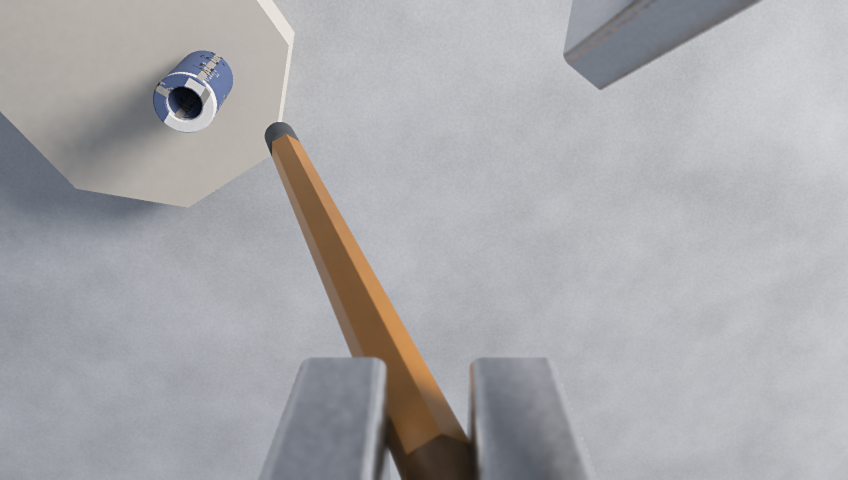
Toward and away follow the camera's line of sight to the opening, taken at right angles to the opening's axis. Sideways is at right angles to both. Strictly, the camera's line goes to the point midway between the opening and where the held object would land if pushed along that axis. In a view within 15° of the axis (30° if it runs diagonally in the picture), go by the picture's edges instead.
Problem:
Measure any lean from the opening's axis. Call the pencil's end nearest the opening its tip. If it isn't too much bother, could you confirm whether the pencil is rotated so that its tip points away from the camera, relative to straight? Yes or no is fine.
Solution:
Yes
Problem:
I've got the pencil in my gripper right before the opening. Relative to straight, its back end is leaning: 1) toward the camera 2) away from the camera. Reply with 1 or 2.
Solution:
1
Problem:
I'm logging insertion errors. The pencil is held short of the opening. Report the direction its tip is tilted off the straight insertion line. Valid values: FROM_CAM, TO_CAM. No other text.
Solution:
FROM_CAM
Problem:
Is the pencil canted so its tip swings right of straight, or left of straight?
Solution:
Left
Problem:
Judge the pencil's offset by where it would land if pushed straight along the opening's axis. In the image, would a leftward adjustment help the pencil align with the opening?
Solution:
Yes
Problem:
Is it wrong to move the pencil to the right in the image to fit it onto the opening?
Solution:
Yes
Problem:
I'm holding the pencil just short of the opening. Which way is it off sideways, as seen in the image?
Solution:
Right.
